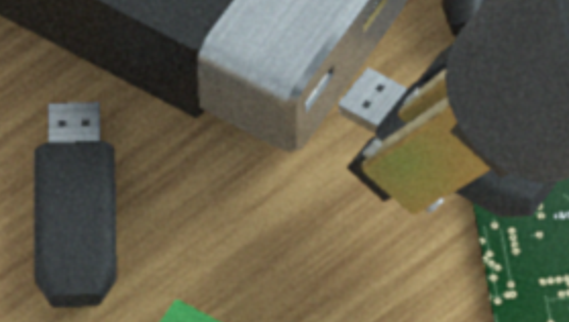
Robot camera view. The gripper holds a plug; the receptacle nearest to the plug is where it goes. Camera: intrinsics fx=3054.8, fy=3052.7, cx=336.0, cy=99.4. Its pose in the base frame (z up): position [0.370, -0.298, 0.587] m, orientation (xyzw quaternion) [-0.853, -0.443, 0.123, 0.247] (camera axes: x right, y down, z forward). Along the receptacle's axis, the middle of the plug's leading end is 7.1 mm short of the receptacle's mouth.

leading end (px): (353, 90)
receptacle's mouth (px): (319, 88)
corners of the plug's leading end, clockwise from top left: (367, 66), (369, 78), (338, 115), (337, 103)
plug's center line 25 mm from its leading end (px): (444, 140)
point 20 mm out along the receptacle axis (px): (395, 128)
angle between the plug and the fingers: 60 deg
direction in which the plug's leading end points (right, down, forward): [-0.81, -0.44, 0.38]
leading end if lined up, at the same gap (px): (346, 102)
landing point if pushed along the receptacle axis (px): (326, 77)
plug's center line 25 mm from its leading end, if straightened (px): (449, 140)

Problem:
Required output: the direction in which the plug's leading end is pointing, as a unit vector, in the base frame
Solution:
[-0.94, -0.33, -0.09]

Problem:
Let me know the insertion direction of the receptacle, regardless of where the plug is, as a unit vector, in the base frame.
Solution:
[-0.92, -0.40, 0.00]

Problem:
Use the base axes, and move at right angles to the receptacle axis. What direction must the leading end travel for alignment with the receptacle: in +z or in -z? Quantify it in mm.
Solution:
1 mm -z

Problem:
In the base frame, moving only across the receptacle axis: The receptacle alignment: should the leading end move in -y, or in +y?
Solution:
-y

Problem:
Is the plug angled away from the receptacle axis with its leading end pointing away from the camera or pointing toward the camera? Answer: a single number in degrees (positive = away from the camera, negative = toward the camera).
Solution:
+7

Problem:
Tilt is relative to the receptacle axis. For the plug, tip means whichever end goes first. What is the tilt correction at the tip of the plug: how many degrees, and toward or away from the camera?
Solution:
7° toward the camera

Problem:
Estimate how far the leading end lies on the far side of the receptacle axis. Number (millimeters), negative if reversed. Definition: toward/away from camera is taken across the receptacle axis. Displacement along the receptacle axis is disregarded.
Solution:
0

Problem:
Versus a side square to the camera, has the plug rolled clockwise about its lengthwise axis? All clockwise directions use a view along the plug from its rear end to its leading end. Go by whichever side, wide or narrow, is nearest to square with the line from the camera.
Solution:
yes
